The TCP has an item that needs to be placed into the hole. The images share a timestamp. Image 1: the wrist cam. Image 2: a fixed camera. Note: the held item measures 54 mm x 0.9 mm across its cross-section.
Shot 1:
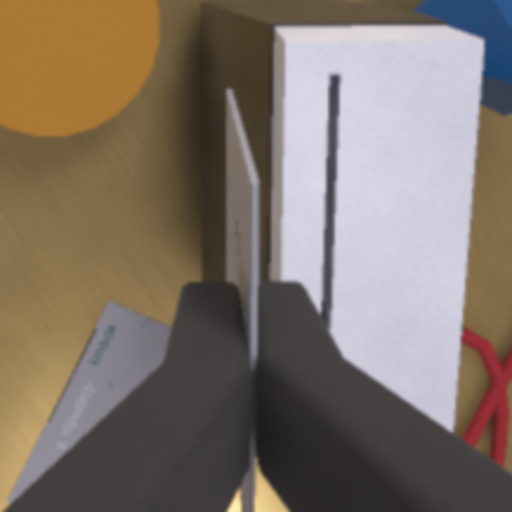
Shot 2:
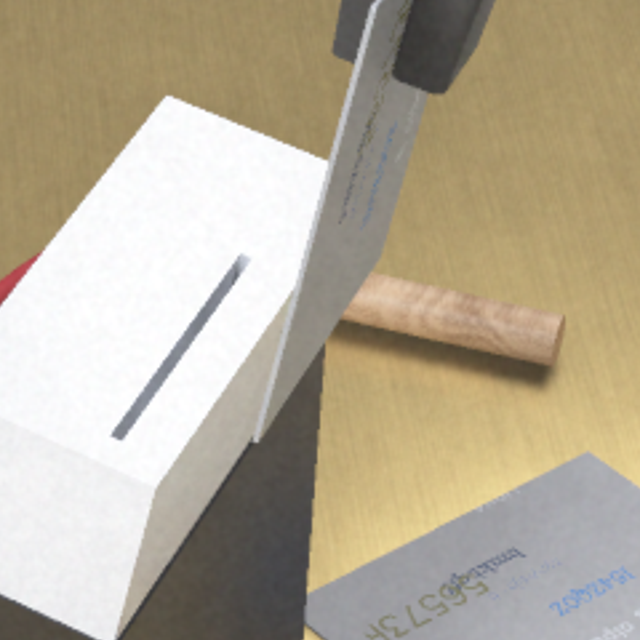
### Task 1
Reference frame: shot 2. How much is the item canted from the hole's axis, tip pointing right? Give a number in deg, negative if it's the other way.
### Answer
1
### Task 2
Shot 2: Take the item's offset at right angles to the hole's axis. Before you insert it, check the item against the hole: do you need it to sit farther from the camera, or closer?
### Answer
Farther
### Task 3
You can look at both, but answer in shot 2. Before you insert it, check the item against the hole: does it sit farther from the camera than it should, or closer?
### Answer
Closer
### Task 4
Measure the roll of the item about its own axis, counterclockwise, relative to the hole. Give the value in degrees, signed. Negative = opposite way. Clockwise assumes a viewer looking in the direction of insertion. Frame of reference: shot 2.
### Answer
0
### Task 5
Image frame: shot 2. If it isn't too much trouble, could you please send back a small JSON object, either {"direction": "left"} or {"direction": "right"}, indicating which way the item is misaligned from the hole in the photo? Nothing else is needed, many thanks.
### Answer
{"direction": "right"}
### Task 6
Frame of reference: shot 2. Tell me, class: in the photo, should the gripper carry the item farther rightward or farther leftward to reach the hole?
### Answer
It should carry it farther leftward.
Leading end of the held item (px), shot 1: (228, 223)
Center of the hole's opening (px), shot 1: (330, 206)
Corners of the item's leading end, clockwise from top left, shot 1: (226, 96), (231, 96), (230, 341), (226, 341)
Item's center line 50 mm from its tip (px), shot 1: (239, 303)
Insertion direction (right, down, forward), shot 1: [0.03, -0.32, 0.95]
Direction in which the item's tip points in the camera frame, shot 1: [0.01, -0.31, 0.95]
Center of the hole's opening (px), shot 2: (183, 344)
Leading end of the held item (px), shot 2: (318, 347)
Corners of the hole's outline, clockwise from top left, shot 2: (240, 252), (253, 258), (122, 441), (109, 435)
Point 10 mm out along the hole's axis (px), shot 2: (195, 299)
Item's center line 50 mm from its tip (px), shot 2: (386, 107)
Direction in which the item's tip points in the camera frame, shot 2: [-0.07, 0.73, 0.68]
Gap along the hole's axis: 10 mm
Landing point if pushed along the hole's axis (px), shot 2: (304, 393)
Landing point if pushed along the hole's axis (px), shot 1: (227, 210)
